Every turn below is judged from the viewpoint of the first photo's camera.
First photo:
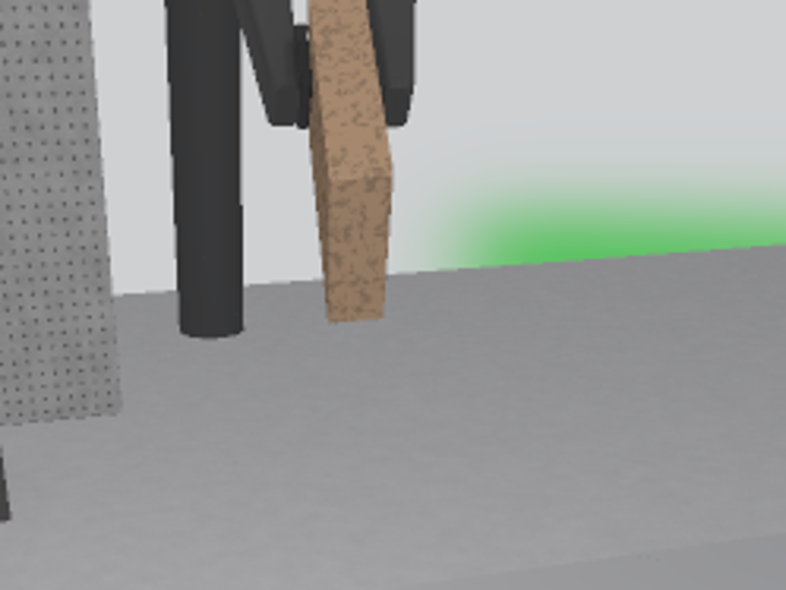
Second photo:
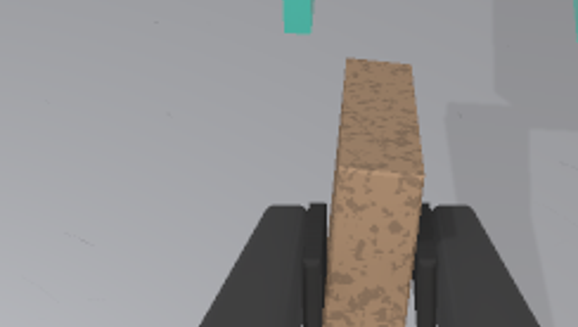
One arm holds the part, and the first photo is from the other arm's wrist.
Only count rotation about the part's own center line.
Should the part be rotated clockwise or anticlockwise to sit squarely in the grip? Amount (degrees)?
clockwise, 6°
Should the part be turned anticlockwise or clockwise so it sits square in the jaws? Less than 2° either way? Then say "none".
clockwise
